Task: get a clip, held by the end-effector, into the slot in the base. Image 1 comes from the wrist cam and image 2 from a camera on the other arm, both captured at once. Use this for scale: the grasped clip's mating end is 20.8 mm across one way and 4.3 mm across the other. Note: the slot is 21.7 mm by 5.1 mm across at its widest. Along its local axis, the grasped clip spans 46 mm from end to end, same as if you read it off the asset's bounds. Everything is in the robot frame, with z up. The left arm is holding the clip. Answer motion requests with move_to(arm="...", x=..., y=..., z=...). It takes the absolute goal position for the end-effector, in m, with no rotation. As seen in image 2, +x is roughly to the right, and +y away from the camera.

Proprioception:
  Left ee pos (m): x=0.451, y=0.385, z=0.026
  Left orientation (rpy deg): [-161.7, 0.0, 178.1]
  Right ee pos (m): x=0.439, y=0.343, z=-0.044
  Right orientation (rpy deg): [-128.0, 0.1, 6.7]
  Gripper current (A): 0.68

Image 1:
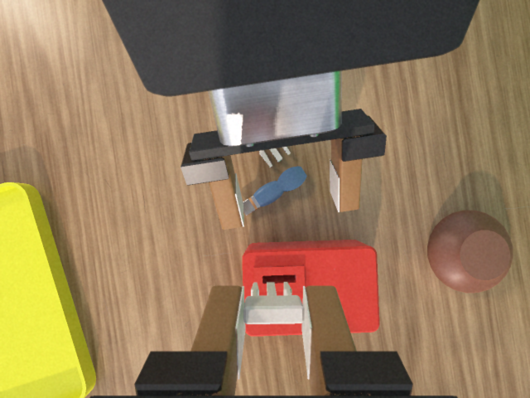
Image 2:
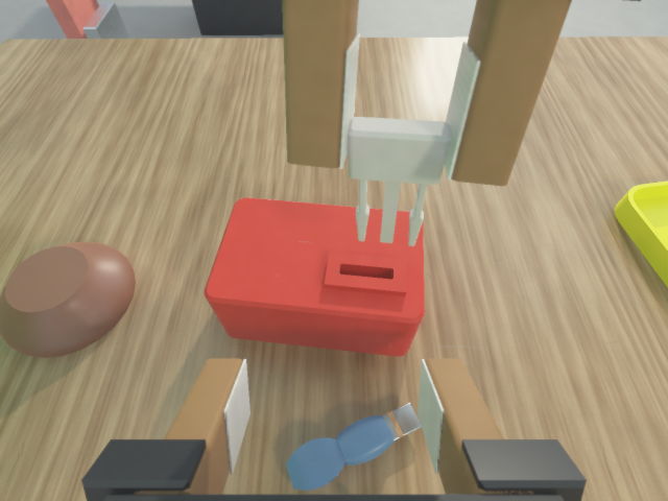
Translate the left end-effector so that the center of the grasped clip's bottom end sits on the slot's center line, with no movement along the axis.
move_to(arm="left", x=0.446, y=0.388, z=0.026)
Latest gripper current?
0.68 A
